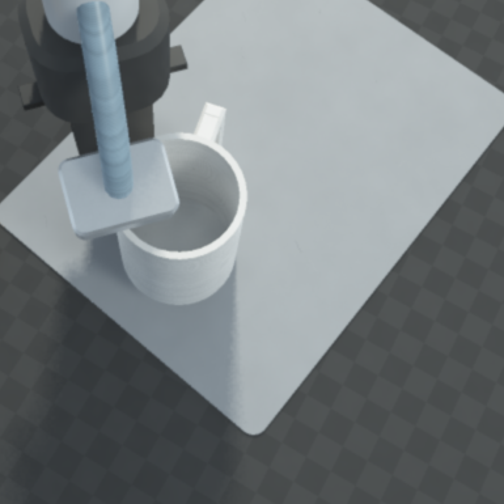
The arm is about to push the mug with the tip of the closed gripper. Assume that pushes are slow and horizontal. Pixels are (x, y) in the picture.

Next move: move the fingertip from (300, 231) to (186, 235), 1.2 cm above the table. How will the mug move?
It slides along with almost no turn.
